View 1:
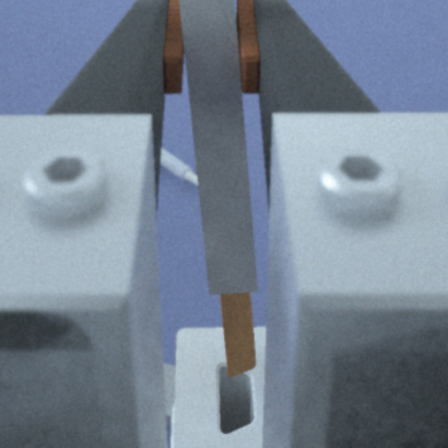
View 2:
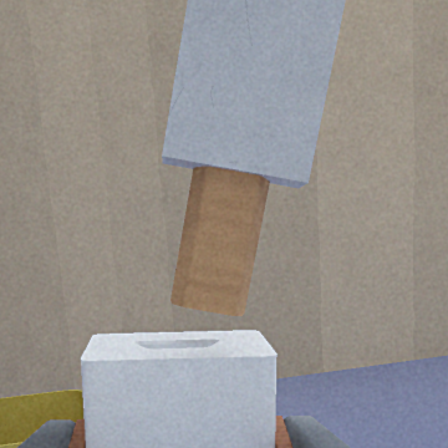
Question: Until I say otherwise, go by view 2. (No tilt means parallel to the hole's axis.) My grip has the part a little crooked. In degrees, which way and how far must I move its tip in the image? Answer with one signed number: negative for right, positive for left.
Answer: -11°

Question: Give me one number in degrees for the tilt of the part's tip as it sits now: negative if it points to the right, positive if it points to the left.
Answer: +11°

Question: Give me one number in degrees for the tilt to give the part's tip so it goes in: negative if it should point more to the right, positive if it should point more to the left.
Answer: -11°

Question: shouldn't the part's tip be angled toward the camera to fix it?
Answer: no

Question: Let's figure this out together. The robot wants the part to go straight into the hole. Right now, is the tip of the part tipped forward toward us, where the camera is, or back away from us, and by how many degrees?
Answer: Forward toward us, 5 degrees.

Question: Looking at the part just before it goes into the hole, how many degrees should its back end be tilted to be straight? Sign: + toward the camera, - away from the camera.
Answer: +5°

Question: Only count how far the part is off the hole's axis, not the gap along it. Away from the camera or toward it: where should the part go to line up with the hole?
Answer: Away from it

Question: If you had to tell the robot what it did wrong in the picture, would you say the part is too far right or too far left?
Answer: I'd say it's too far right.
